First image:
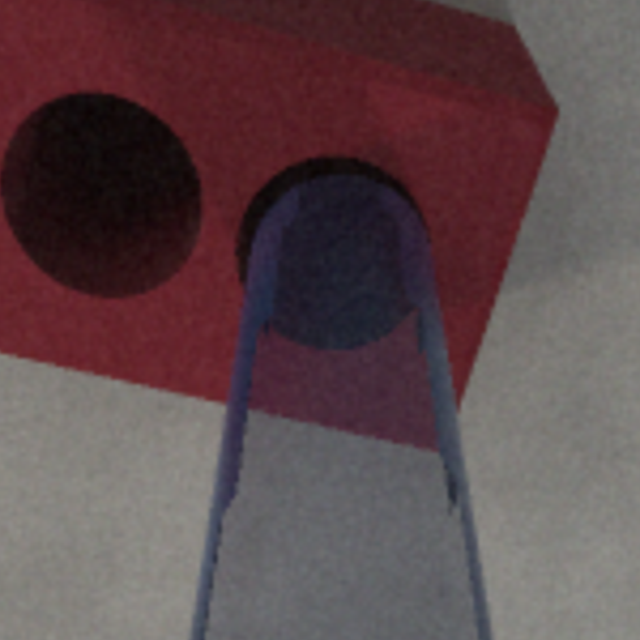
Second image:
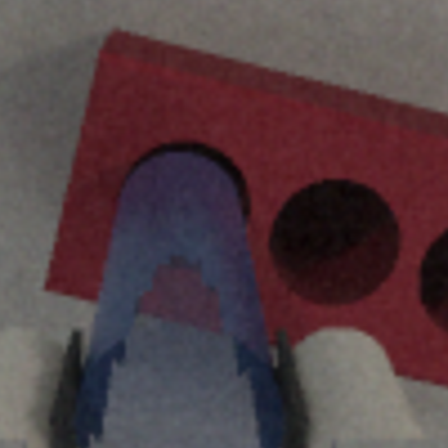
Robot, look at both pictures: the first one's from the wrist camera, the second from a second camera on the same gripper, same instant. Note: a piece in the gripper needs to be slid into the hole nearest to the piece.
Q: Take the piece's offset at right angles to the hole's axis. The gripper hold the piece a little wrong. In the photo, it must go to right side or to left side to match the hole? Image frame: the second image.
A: Right side
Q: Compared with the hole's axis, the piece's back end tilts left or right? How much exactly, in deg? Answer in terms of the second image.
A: right, 0.1°
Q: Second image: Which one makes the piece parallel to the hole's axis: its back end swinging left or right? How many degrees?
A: left, 0.1°
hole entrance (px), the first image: (333, 257)
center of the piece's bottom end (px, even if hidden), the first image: (341, 266)
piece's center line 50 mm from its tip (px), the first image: (341, 451)
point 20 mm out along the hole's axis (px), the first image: (332, 318)
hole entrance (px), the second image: (184, 206)
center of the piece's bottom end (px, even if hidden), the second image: (179, 211)
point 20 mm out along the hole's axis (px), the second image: (184, 229)
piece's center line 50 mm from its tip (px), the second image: (179, 281)
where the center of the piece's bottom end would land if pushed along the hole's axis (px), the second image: (179, 207)
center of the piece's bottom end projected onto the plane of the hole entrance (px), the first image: (341, 256)
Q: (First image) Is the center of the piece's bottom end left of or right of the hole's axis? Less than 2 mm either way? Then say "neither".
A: neither
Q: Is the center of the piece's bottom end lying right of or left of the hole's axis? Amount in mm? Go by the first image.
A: right, 1.0 mm
